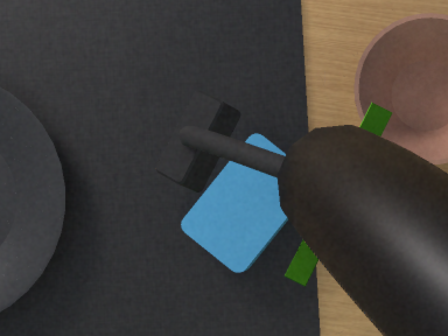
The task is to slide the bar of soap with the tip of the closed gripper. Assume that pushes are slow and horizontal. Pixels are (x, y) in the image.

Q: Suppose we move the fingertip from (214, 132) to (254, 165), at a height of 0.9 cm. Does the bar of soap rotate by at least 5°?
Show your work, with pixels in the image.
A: In the image, it goes mostly right.
The center of mass is at (249, 203).
The push's line passes above the center of mass.
Pushing right, above the center of mass, turns it clockwise.
Answer: Yes
